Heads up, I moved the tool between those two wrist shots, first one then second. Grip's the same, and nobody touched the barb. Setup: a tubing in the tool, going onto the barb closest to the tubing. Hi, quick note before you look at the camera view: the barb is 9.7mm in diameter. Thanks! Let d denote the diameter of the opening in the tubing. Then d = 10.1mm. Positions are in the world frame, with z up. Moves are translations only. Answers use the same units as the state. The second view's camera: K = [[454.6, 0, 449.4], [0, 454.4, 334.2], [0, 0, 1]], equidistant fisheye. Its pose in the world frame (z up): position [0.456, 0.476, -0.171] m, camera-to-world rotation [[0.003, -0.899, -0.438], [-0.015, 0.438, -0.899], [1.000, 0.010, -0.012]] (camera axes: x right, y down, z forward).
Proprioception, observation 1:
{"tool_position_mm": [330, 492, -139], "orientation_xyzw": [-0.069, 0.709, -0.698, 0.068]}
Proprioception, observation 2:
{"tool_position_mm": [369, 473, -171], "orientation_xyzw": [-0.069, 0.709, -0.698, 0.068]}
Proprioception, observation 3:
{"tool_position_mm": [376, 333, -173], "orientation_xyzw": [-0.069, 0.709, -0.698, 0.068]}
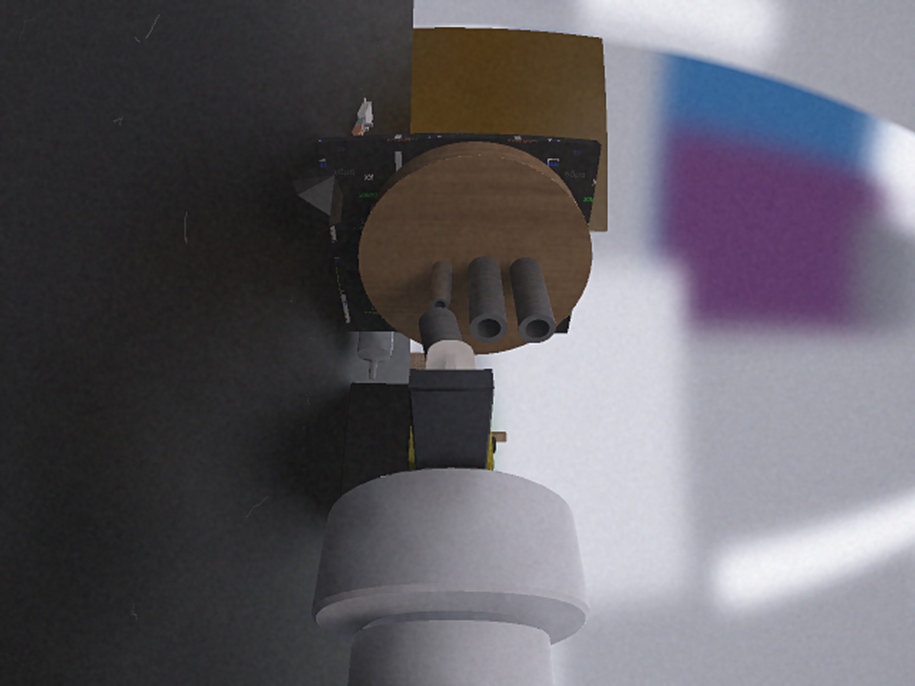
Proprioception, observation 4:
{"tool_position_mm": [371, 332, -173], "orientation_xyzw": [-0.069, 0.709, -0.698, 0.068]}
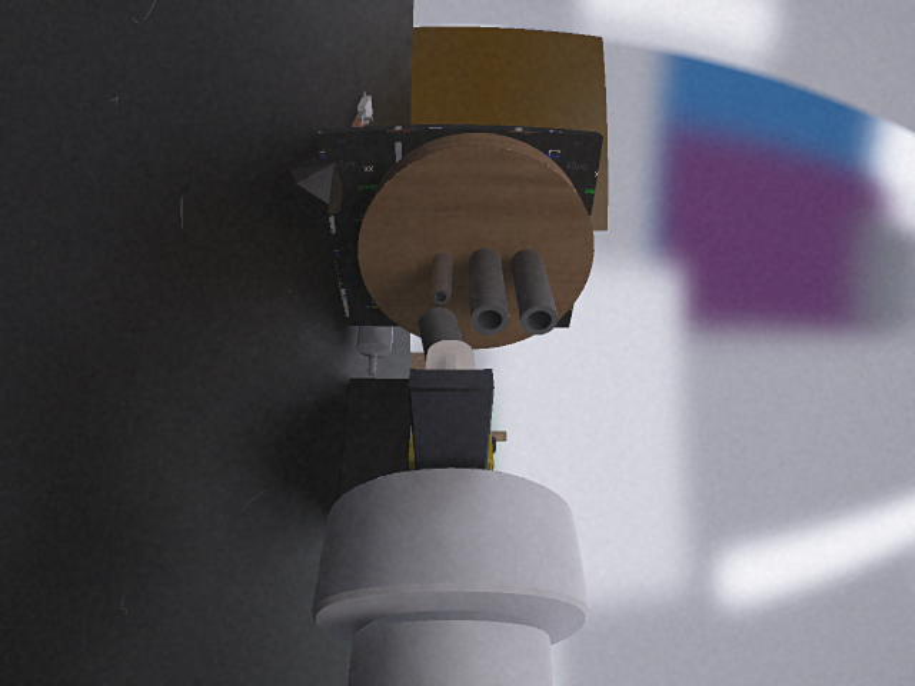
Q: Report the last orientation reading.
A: [-0.069, 0.709, -0.698, 0.068]
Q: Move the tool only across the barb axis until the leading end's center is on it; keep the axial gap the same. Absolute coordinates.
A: [374, 333, -172]
